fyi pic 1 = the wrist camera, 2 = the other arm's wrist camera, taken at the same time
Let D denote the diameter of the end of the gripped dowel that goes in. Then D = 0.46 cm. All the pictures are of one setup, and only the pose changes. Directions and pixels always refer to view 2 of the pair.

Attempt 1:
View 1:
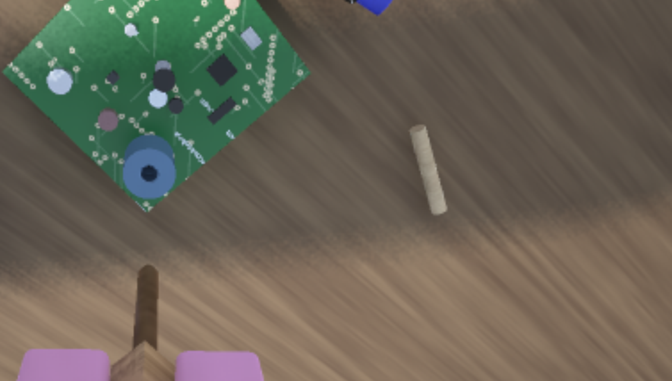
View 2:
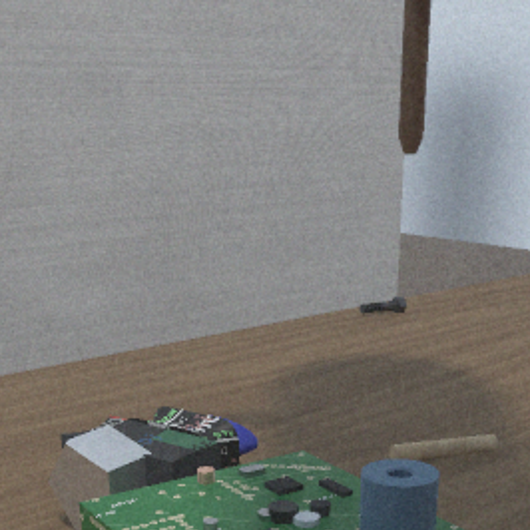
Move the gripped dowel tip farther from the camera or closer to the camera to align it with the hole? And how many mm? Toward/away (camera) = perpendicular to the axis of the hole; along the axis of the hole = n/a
closer, 0.1 mm
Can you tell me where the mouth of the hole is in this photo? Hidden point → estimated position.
[400, 472]

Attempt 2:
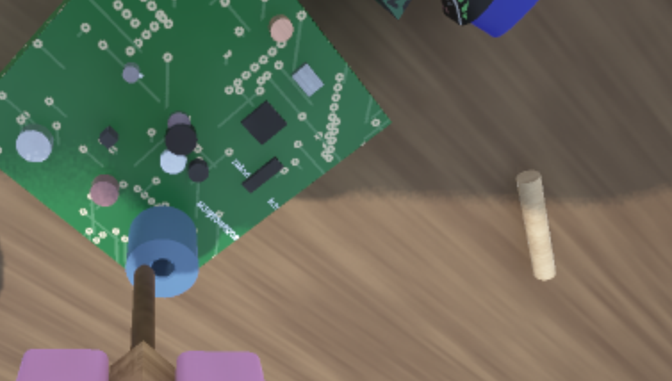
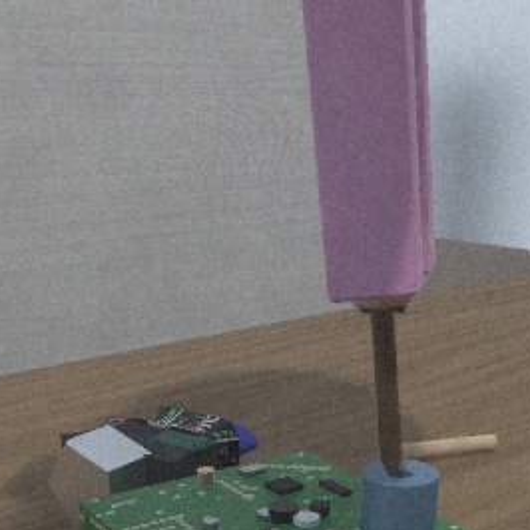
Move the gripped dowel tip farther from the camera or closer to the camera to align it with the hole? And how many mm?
farther, 3.9 mm
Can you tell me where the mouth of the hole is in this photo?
[400, 472]

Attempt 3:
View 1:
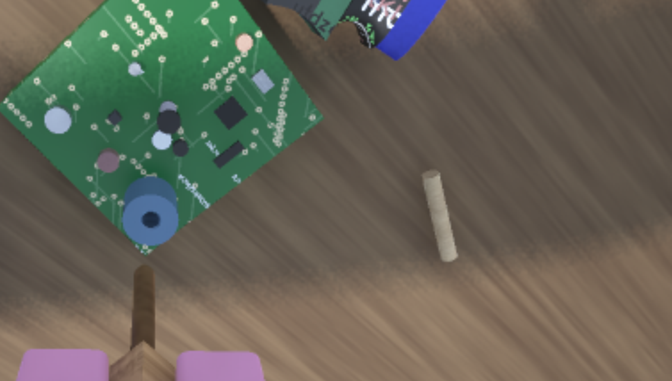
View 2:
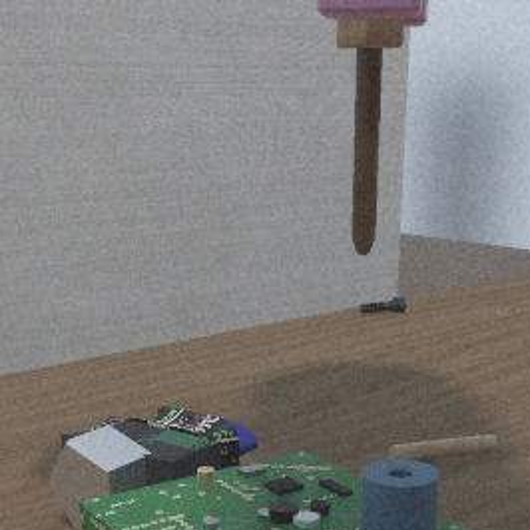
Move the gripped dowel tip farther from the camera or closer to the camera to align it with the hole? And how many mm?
farther, 1.2 mm
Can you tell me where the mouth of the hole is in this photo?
[400, 472]

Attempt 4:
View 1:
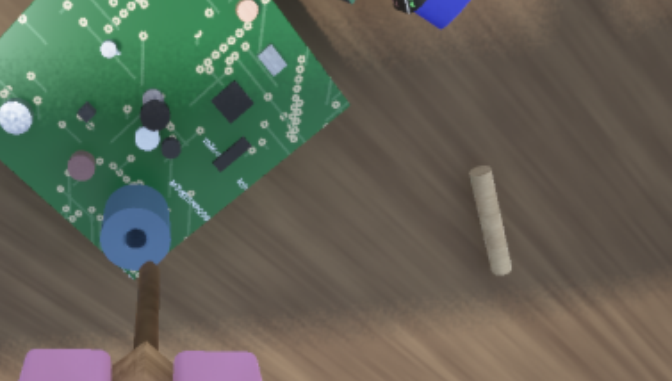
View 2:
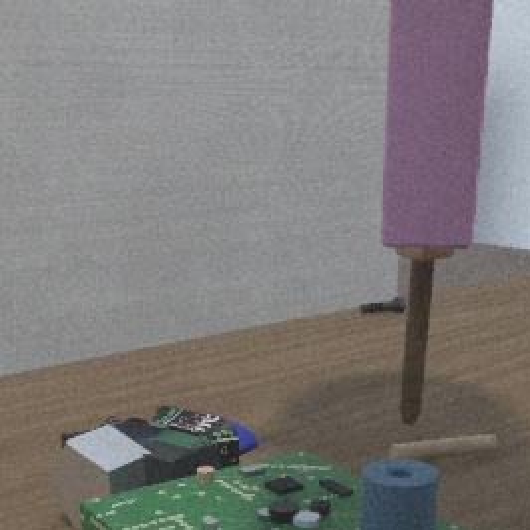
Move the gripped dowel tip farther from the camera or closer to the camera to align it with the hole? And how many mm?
closer, 3.4 mm
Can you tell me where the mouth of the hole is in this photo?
[400, 472]

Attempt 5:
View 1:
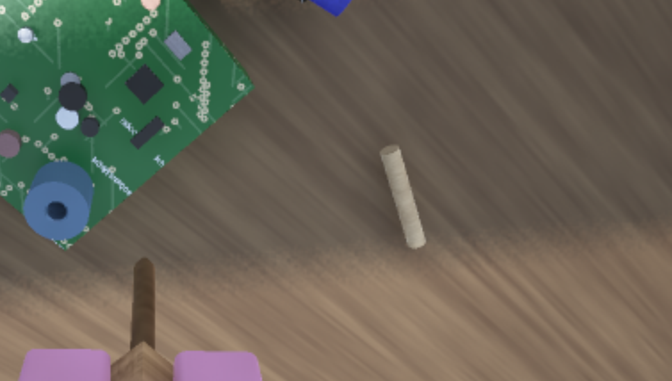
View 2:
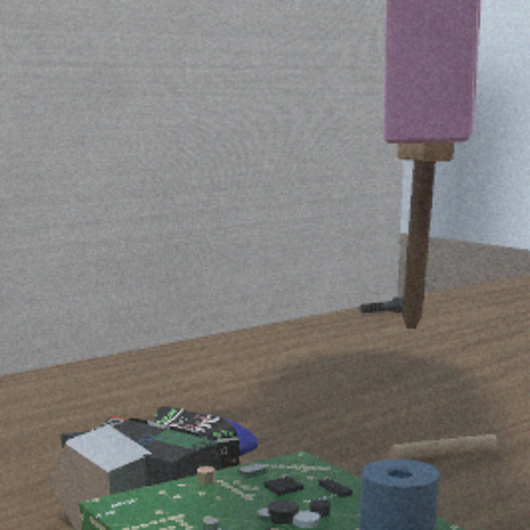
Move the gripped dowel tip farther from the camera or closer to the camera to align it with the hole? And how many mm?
closer, 23.1 mm
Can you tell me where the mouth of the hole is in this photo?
[400, 472]

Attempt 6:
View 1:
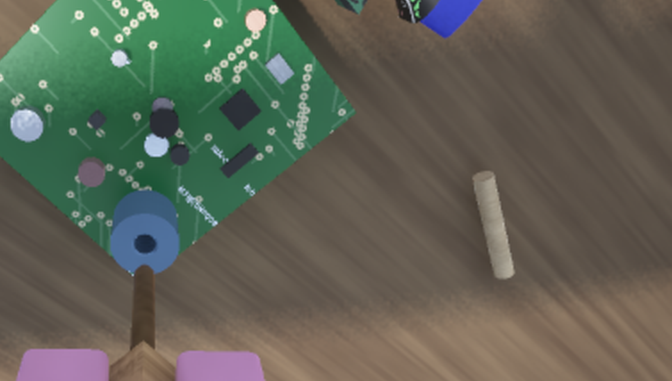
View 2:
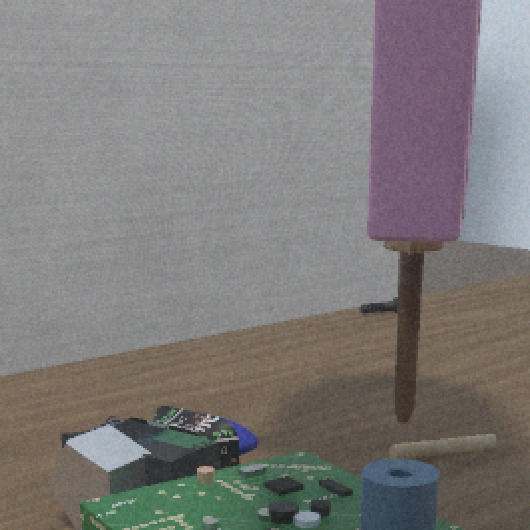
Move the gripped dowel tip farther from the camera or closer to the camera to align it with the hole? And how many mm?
0.0 mm
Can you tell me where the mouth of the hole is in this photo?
[400, 472]
